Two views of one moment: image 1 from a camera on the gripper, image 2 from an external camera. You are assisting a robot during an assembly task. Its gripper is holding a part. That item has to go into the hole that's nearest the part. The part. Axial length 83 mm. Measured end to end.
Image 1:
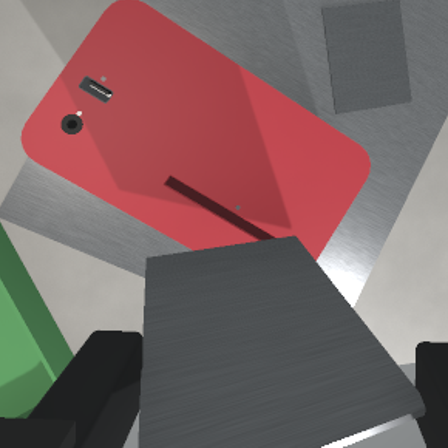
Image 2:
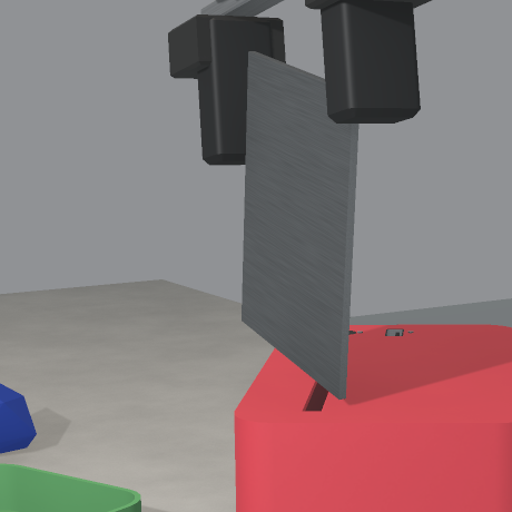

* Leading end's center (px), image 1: (226, 247)
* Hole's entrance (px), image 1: (231, 217)
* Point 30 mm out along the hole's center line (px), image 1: (232, 251)
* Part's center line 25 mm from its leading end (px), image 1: (239, 283)
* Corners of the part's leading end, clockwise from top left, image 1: (147, 257), (294, 235), (294, 239), (147, 262)
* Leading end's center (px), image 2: (290, 357)
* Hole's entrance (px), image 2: (323, 383)
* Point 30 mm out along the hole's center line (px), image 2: (322, 280)
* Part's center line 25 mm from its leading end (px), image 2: (293, 274)
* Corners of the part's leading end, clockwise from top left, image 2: (242, 321), (248, 321), (344, 398), (337, 399)
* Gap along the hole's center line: 0.0083 m
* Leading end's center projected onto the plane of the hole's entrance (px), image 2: (290, 385)
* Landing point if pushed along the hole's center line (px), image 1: (226, 238)
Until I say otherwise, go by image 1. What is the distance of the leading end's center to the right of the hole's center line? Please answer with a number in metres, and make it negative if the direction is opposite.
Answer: -0.0026
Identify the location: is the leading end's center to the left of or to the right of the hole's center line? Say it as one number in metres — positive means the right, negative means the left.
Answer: -0.0026
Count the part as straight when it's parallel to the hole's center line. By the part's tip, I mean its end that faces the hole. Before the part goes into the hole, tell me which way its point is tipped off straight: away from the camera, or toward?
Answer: Toward
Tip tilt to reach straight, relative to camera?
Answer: 2° away from the camera.
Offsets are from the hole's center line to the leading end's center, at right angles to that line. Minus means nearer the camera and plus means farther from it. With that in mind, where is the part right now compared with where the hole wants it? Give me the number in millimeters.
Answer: +9.5 mm
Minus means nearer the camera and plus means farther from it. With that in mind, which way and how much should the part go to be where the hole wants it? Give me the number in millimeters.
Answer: -9.5 mm
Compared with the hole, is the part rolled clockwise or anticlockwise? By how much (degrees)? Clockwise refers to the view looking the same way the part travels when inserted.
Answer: 32° anticlockwise
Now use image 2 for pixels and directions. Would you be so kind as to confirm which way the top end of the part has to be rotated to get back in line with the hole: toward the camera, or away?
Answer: Away
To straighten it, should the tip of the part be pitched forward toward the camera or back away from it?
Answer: The tip should be pitched forward toward the camera.
